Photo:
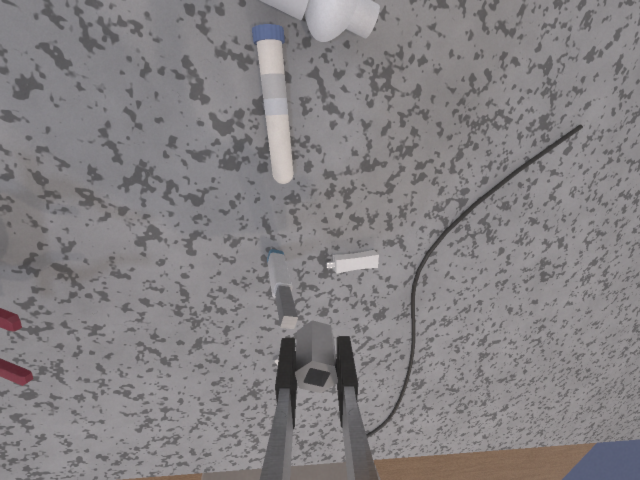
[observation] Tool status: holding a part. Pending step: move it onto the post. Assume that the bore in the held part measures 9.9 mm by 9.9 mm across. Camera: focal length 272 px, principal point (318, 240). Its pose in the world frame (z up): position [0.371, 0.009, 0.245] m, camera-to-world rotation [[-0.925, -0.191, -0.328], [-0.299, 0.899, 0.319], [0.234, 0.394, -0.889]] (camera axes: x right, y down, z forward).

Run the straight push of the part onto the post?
Not yet. Swing the part's tail end 12.0° to the right, pivoting on its leading end. Shift the part 13 mm to the left and 10 mm away from the viewer. Then guide it straight on.

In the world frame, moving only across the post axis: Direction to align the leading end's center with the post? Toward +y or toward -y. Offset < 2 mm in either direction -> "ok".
+y

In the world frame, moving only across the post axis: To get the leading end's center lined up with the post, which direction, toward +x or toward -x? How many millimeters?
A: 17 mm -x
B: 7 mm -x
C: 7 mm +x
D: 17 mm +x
C

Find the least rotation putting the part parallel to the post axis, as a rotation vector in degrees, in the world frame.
[4, -12, 0]

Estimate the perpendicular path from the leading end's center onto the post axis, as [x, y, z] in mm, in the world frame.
[6.8, 15.2, 0.0]
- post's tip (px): (289, 322)
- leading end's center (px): (315, 335)
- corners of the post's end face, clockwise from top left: (283, 315), (298, 317), (294, 329), (279, 327)
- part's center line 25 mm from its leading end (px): (316, 375)
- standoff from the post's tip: 28 mm
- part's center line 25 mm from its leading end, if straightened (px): (328, 373)
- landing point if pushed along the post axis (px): (305, 304)
